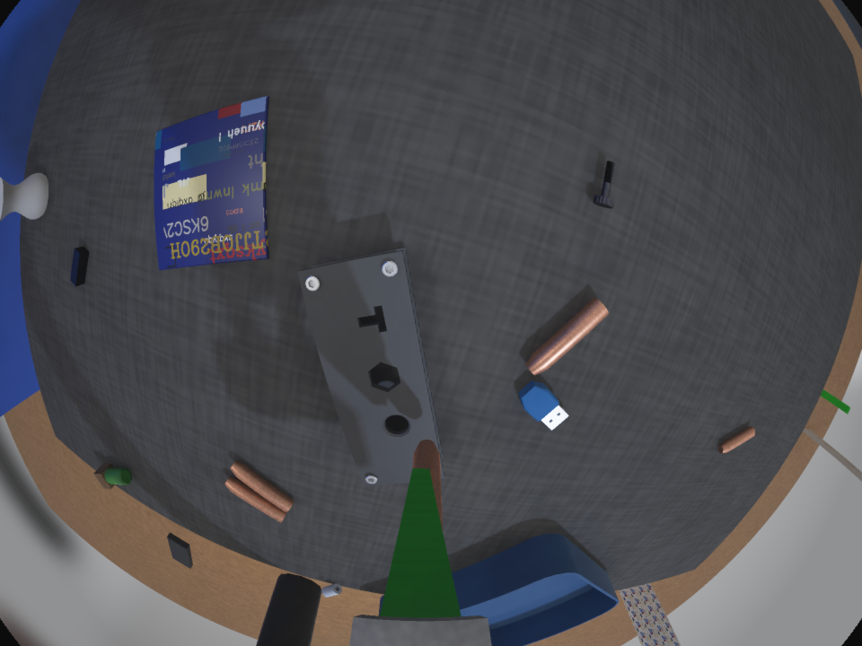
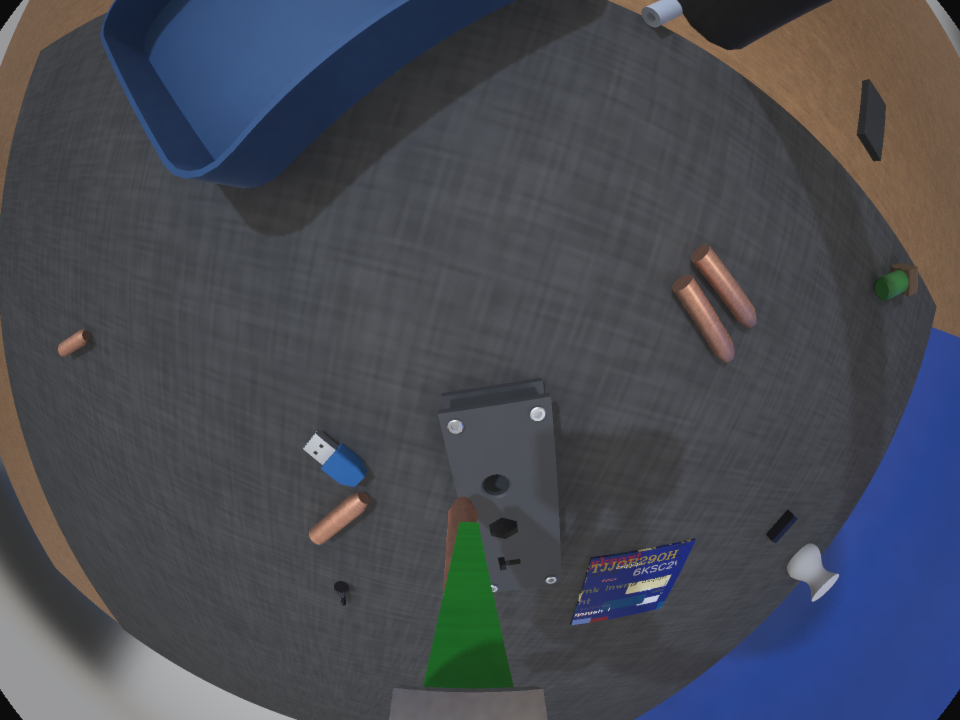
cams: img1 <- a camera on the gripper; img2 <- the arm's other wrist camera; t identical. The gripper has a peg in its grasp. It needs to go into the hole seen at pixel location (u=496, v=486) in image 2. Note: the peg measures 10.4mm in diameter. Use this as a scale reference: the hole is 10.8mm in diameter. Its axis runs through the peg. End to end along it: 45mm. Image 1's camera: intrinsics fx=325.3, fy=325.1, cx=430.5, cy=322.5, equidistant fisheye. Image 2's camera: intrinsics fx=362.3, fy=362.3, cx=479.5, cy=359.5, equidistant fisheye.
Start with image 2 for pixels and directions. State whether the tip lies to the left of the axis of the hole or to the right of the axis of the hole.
Left
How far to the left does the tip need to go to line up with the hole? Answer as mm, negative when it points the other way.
-13.0
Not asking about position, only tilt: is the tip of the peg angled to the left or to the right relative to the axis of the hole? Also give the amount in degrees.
1 deg left
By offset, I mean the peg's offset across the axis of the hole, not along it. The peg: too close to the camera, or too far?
Too close
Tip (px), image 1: (426, 445)
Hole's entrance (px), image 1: (396, 426)
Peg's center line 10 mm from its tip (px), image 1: (426, 462)
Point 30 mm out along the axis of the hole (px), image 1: (390, 473)
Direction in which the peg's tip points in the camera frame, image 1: [-0.01, -0.35, 0.94]
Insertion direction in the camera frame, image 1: [-0.02, -0.30, 0.95]
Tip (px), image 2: (463, 503)
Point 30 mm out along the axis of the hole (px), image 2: (501, 539)
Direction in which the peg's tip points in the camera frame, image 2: [-0.03, -0.25, 0.97]
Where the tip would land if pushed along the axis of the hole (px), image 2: (463, 484)
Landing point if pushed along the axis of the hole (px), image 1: (426, 428)
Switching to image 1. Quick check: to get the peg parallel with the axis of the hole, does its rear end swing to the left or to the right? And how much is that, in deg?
0 deg
